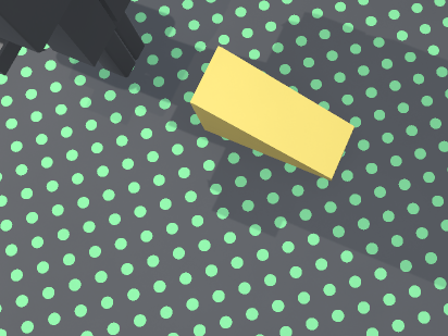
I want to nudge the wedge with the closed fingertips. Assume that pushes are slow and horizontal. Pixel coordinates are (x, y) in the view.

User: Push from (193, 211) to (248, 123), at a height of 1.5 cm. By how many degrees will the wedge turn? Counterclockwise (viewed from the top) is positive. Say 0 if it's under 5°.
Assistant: 0
